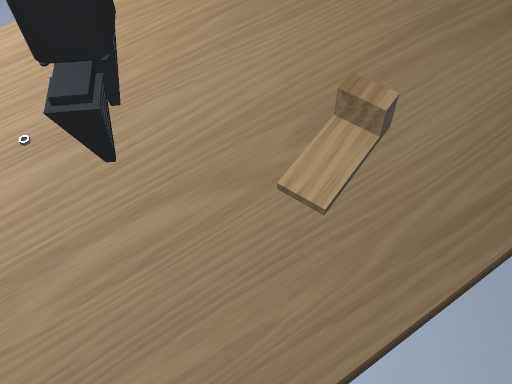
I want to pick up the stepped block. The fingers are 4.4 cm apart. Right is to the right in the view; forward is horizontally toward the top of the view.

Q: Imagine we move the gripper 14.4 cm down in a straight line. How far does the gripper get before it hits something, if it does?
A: All the way
